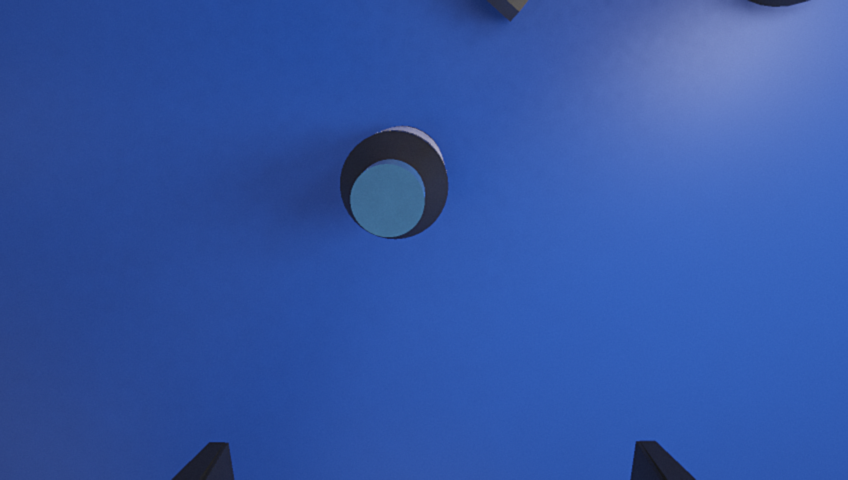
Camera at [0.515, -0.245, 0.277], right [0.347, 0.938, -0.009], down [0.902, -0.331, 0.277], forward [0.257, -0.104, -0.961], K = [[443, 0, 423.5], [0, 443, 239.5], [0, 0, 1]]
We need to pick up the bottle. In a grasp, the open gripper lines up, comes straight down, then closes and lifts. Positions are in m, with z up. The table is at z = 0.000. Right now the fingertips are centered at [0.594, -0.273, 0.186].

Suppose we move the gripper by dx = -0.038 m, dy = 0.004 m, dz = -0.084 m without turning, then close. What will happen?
It slips out as the fingers close.

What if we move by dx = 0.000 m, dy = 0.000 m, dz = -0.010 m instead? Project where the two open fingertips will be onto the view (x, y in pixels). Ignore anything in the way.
[248, 434] and [615, 432]

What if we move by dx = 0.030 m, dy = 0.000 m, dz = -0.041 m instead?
[320, 440] and [600, 440]
